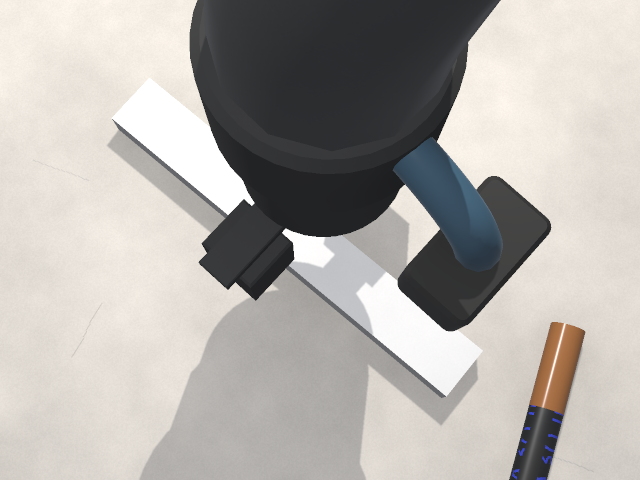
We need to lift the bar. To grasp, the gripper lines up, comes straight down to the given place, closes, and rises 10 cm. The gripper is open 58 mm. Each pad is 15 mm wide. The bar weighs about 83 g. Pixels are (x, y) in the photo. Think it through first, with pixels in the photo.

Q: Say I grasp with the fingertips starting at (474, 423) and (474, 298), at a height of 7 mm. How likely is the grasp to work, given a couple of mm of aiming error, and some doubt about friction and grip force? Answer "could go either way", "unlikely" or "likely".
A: Way in: clear.
The fingers overlap it by 9 mm from their tips.
They meet a corner or a slope.
That's too steep for friction to hold.
Answer: unlikely
